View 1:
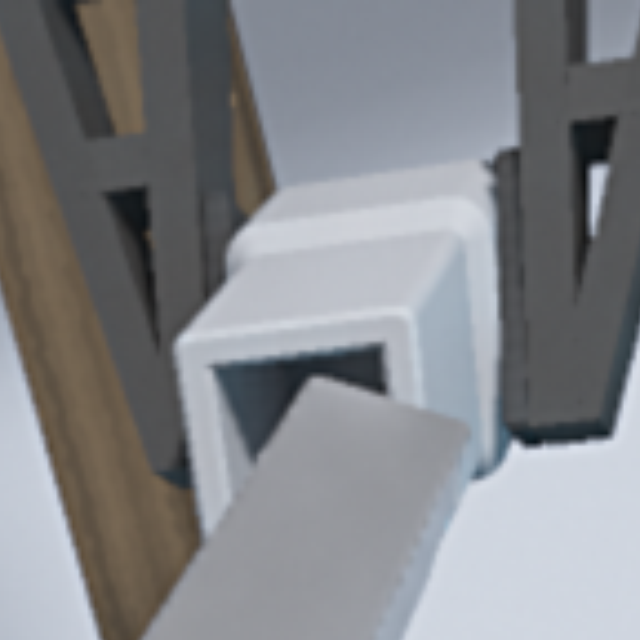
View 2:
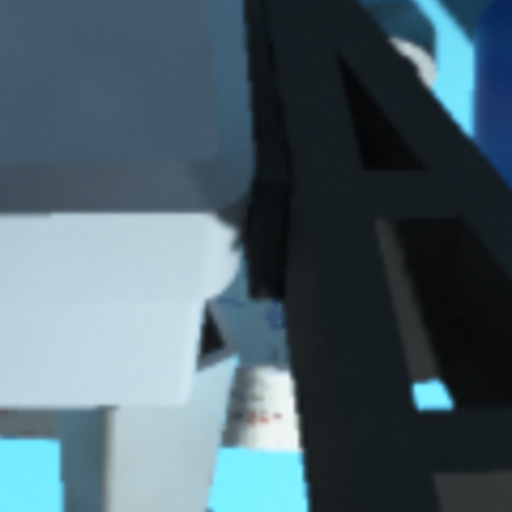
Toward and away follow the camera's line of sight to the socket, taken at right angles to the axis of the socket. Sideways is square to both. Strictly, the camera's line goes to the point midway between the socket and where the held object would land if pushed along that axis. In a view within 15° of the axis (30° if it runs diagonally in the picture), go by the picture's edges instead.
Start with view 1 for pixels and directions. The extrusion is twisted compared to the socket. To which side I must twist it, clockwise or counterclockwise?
Counterclockwise
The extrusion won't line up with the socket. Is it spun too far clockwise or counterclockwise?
It's spun 23° too far clockwise.
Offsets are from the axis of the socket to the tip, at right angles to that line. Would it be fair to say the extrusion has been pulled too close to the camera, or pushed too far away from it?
pulled
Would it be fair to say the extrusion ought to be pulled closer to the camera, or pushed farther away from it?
pushed
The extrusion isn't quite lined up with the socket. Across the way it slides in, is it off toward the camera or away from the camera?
toward
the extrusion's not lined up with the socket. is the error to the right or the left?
to the right
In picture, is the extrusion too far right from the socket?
Yes
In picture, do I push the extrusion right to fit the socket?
No
